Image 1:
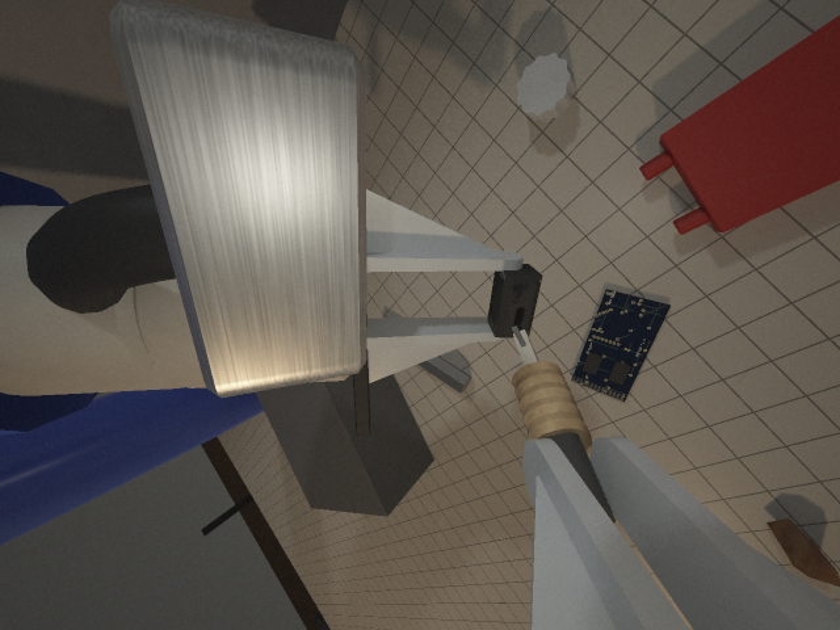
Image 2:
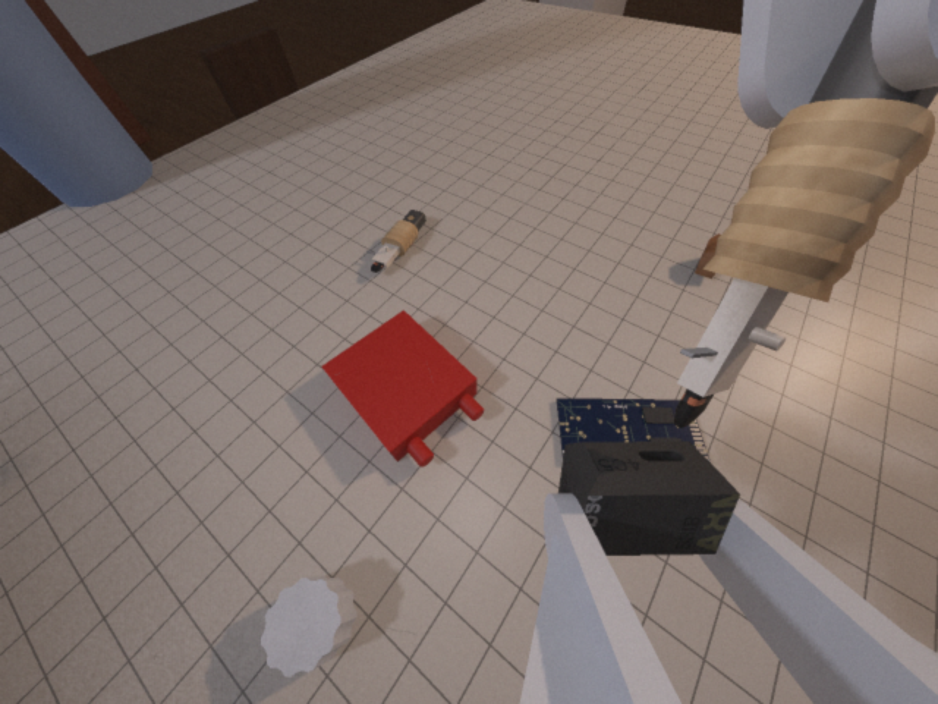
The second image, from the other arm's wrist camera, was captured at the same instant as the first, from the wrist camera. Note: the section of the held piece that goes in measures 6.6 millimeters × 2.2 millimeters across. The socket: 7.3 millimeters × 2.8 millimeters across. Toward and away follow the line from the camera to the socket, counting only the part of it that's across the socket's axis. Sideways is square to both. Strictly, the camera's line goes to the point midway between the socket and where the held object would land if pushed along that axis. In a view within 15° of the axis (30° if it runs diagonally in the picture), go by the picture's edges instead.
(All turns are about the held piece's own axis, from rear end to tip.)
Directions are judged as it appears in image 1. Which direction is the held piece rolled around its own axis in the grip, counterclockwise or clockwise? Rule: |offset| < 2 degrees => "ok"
counterclockwise
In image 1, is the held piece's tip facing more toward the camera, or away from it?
away
